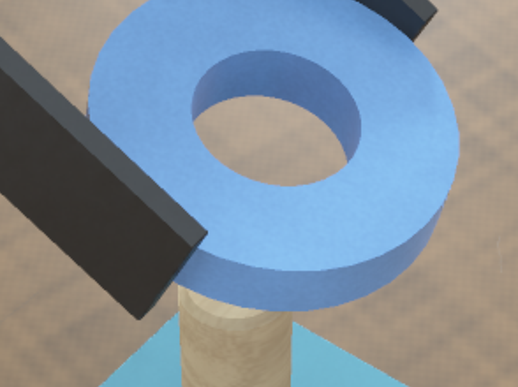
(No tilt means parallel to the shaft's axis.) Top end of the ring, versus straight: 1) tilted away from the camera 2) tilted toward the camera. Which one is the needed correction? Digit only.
1
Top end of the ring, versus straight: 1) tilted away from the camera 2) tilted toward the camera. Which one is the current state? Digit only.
2
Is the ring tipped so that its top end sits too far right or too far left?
right
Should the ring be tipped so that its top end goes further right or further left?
left
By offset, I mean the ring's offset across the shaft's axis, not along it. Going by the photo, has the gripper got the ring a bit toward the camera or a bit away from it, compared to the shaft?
A bit toward the camera, 3.7 mm.
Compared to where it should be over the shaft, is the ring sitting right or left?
right
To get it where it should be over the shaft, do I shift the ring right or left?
left
